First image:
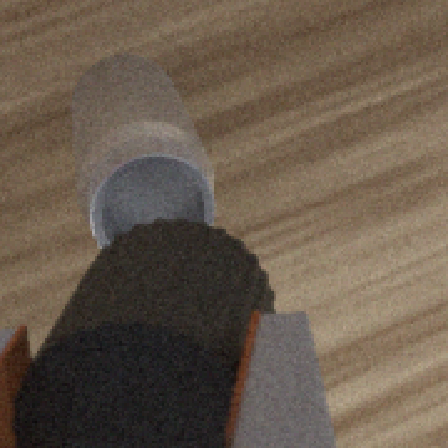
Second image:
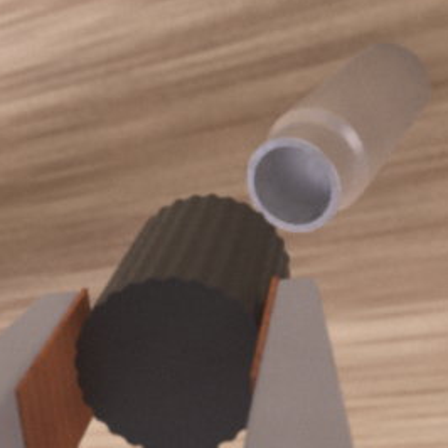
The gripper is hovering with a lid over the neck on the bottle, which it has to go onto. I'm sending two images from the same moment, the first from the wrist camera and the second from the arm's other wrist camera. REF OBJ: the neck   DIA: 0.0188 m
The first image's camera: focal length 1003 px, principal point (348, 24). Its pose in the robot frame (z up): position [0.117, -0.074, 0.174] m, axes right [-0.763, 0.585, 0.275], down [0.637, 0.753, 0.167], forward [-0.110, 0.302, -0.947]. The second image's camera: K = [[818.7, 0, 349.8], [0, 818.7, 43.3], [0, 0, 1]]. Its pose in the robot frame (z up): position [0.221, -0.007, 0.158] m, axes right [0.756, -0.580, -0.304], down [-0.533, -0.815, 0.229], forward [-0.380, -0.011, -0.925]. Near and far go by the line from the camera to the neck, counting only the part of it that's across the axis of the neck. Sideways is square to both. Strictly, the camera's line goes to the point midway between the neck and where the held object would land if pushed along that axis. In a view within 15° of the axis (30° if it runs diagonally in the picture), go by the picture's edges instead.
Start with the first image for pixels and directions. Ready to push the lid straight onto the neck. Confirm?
Not yet. Swing the lid's tail end 17° right, pivoting on its leading end. Then guide it straight on.
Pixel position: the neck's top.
(153, 214)
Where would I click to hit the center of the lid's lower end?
(178, 309)
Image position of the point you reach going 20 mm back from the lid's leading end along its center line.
(142, 405)
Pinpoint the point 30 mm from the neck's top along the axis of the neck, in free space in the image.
(176, 298)
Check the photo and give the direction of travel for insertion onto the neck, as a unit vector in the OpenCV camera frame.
[-0.28, -0.17, 0.95]
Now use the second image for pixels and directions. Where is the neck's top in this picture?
(291, 186)
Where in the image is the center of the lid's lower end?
(210, 269)
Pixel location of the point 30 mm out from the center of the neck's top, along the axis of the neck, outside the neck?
(217, 264)
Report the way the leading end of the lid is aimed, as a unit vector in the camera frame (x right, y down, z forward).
[0.02, -0.21, 0.98]
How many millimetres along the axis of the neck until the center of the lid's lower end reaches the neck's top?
32 mm
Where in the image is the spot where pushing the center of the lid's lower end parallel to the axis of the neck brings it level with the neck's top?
(291, 184)
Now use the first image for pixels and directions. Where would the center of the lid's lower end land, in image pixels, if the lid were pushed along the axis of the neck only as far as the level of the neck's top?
(154, 216)
